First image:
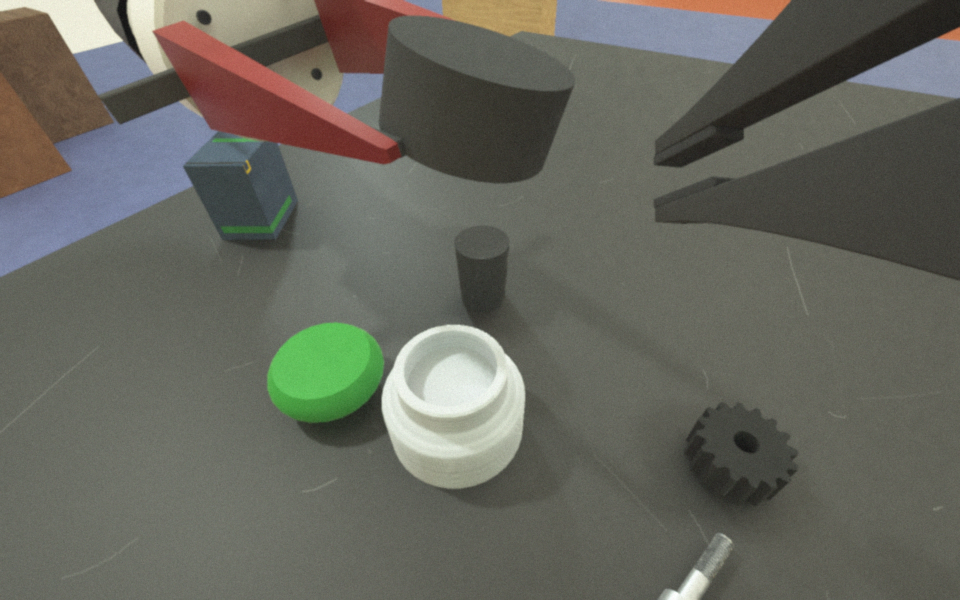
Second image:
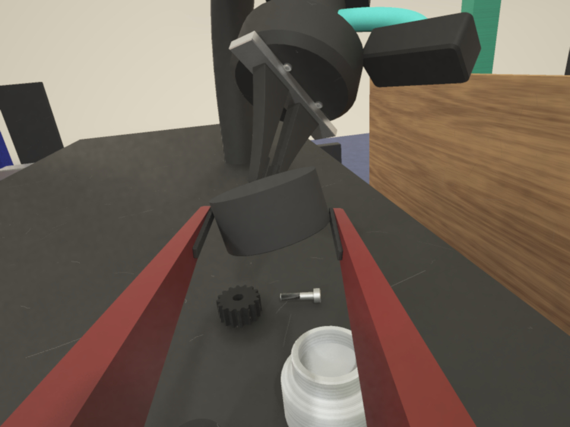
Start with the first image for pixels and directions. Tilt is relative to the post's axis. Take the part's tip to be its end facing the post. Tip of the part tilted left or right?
Left
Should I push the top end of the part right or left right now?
Left
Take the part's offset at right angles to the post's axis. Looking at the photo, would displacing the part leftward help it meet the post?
Yes
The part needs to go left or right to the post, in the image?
Left
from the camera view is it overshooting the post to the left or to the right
to the right
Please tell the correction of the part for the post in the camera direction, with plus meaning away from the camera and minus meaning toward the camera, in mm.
-18.7 mm
